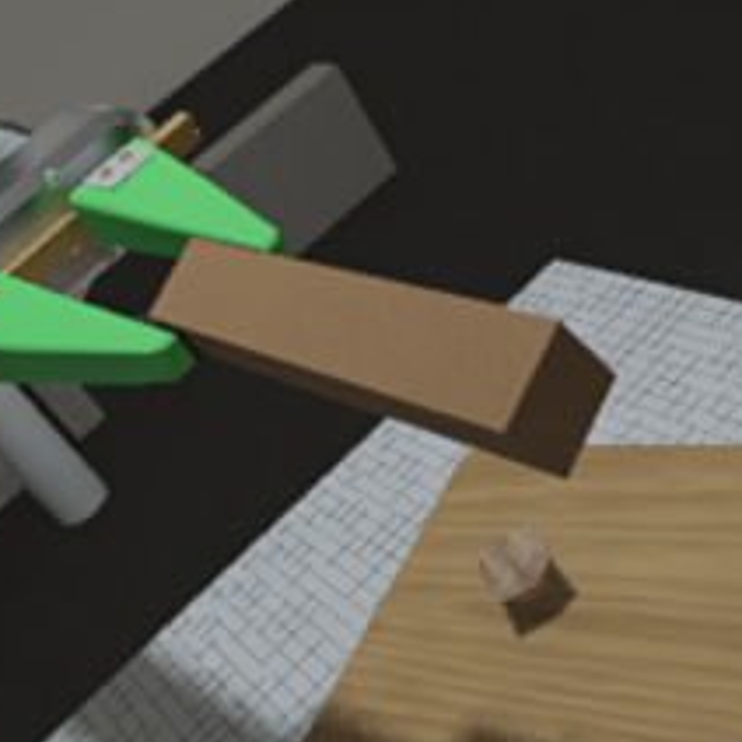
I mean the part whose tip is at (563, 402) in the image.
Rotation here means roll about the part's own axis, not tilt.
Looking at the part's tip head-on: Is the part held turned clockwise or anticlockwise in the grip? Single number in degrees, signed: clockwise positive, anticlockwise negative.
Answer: -20

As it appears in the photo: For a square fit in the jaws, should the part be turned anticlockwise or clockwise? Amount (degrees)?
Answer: Clockwise, 20°

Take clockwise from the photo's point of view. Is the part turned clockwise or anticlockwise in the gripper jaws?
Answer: Anticlockwise

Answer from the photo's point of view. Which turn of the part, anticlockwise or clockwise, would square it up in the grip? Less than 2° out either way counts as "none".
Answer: Clockwise
